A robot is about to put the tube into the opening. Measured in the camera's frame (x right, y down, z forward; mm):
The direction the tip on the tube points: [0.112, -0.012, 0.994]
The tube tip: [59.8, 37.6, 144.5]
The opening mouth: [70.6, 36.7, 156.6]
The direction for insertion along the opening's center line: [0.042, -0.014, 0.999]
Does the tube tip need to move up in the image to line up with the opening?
Yes
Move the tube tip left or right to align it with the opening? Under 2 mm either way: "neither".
Right
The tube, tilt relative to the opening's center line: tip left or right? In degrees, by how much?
Right, 4 degrees
